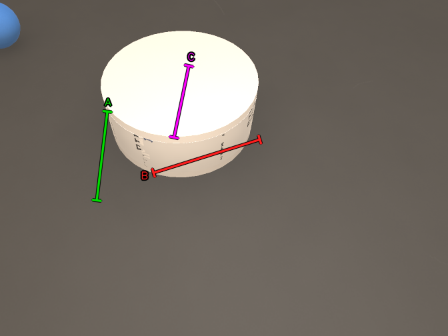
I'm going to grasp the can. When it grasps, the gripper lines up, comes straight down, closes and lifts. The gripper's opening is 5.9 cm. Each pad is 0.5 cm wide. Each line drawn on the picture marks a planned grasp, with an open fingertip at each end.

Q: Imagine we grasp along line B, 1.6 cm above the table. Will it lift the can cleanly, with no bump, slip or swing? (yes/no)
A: no
